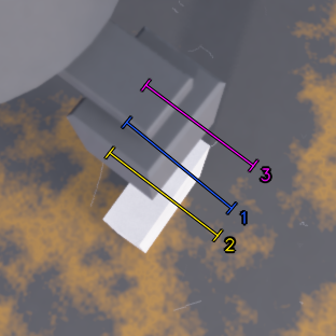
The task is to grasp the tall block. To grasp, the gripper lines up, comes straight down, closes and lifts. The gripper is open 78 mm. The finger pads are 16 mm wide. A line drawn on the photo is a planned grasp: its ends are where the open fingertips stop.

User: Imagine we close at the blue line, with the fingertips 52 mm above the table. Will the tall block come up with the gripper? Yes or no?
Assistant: Yes
